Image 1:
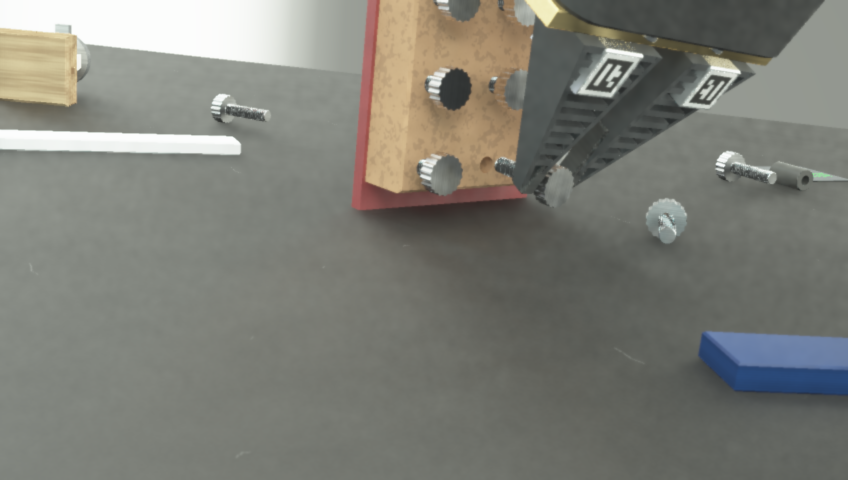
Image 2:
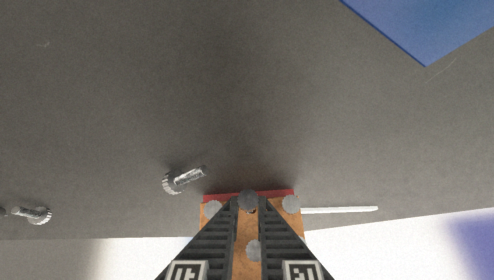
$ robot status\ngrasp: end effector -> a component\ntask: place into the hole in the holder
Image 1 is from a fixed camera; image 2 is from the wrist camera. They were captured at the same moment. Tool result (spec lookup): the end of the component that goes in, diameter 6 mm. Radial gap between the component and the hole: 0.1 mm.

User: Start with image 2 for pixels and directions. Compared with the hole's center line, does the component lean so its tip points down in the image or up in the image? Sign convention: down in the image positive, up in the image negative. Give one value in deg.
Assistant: 4

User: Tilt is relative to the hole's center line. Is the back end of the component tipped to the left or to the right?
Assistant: left

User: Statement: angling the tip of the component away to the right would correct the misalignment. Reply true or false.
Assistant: false

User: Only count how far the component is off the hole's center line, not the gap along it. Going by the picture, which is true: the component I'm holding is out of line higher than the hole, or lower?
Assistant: lower

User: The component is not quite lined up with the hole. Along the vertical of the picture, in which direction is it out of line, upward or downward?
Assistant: Downward

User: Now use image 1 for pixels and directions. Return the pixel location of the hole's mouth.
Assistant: [486, 164]

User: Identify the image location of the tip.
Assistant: [500, 164]

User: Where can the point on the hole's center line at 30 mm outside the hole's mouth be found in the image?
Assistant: [543, 182]

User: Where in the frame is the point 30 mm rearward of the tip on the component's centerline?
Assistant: [559, 187]

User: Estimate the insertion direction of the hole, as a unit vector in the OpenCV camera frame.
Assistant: [-0.61, -0.25, 0.75]

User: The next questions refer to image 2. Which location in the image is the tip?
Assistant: [248, 210]

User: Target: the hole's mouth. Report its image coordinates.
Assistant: [252, 209]

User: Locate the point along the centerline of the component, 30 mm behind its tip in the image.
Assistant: [247, 199]

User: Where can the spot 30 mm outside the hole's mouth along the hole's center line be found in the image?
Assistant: [253, 202]

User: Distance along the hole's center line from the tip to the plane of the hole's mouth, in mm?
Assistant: 4.3 mm

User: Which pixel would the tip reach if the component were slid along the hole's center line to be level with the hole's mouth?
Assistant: [248, 211]

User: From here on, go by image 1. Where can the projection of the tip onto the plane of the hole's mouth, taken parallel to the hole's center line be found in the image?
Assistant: [492, 162]
